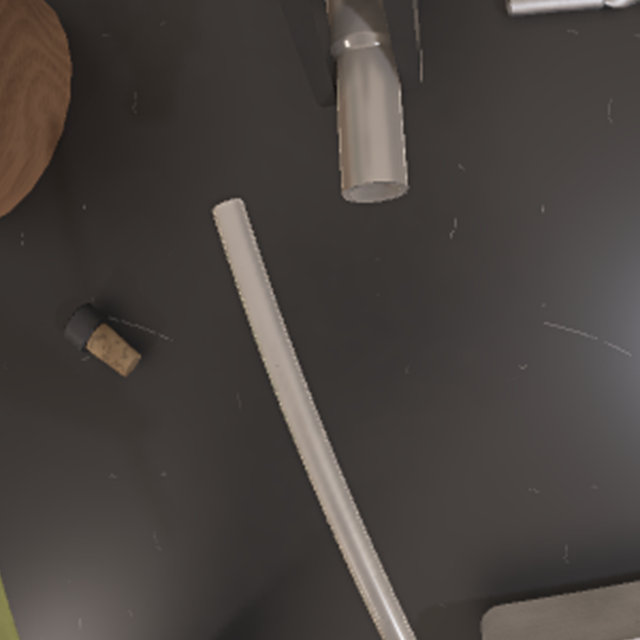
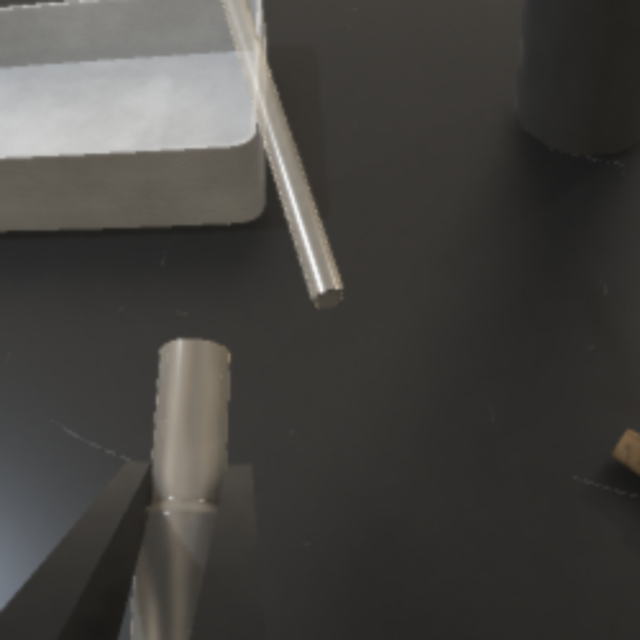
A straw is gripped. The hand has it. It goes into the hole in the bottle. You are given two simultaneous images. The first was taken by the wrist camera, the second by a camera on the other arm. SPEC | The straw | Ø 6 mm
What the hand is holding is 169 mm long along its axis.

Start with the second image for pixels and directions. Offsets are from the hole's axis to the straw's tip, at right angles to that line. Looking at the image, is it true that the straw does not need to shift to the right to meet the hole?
Yes

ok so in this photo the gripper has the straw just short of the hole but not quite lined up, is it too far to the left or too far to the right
too far to the right

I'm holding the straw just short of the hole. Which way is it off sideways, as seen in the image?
Right.

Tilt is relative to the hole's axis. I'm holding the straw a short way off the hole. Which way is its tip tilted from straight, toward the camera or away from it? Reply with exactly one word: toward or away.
toward

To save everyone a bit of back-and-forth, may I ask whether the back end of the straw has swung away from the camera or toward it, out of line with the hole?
Away

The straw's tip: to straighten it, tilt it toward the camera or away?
Away, by 7°.

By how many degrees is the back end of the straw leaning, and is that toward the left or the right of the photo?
13°, toward the left.

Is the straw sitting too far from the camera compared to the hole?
No

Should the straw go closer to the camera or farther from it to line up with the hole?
Farther

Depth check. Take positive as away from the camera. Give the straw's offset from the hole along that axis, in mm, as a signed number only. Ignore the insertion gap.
-19
